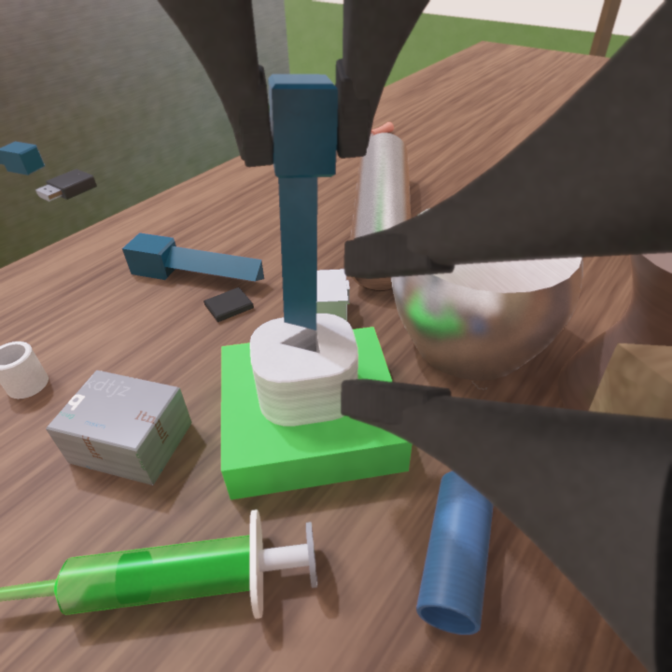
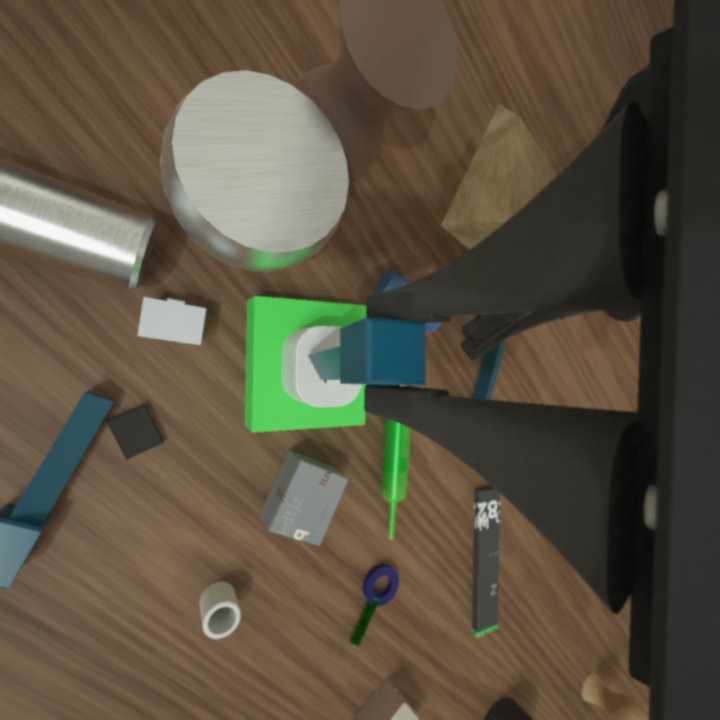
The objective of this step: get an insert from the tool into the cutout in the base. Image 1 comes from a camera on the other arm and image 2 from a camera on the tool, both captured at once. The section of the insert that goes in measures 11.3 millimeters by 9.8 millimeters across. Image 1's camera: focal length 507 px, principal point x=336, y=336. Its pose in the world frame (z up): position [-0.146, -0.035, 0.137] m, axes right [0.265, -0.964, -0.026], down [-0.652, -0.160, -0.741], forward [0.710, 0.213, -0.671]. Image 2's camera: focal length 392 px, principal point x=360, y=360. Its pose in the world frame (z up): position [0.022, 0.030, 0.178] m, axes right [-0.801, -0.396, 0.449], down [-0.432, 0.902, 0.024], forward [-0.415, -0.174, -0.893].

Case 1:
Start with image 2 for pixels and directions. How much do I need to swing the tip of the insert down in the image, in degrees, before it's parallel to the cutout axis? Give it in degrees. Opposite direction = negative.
-3.5
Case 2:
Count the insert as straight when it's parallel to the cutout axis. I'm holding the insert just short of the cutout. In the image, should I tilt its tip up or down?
Up
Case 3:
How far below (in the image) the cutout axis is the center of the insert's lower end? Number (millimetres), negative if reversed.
0
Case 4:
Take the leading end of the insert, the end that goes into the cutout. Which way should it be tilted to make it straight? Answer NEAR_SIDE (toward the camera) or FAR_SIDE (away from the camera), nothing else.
NEAR_SIDE
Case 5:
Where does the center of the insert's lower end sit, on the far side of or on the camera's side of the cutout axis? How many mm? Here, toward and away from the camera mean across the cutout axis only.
4 mm to the camera's side
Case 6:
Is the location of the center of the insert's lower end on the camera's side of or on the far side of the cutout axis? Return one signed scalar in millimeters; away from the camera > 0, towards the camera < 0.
-4
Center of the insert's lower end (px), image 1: x=304, y=321
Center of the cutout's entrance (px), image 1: x=304, y=339
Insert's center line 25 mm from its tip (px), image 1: x=303, y=249
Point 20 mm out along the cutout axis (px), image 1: x=300, y=289
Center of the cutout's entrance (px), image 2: x=326, y=364
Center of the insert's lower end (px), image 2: x=321, y=363
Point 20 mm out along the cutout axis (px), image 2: x=346, y=366
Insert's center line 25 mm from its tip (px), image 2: x=340, y=360
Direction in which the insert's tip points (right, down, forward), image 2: [-0.35, 0.05, 0.94]
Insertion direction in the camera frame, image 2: [-0.45, -0.02, 0.89]
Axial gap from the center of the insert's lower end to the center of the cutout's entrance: 4 mm
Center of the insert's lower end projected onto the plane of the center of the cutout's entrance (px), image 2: x=317, y=363
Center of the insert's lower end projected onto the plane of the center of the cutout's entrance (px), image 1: x=305, y=331
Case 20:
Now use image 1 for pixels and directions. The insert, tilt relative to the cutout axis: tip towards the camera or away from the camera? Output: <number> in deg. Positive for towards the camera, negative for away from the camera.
6.5
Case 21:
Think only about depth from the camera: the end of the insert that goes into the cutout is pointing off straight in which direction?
Toward the camera
